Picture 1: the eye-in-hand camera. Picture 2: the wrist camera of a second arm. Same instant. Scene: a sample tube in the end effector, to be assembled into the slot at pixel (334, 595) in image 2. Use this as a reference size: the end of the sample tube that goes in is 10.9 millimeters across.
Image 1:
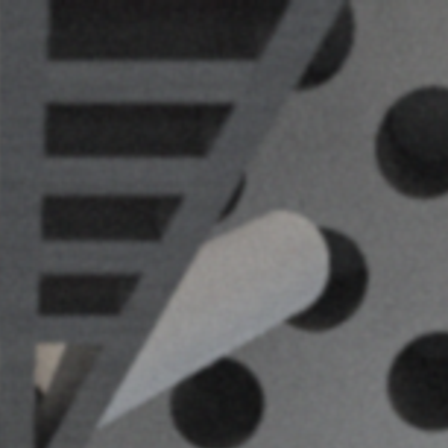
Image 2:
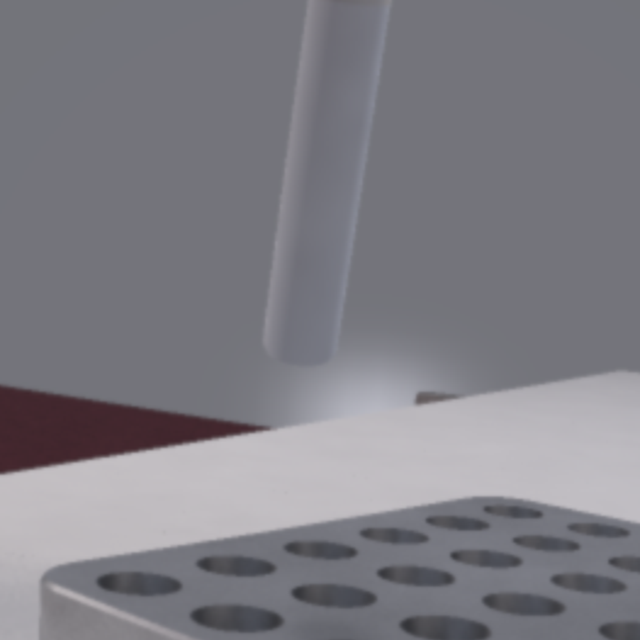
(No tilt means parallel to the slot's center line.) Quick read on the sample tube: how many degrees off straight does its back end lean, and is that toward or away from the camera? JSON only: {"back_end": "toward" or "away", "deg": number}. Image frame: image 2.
{"back_end": "toward", "deg": 20}
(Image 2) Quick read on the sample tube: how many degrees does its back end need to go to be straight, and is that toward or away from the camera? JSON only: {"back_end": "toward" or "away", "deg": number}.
{"back_end": "away", "deg": 20}
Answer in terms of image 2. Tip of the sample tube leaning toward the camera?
No
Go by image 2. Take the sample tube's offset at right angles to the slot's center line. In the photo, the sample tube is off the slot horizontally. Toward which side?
The left side
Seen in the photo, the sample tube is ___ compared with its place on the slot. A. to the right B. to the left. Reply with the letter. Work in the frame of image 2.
B
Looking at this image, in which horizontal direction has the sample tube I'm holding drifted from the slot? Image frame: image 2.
To the left.
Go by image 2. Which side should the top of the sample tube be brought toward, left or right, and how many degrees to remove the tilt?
Left, 4°
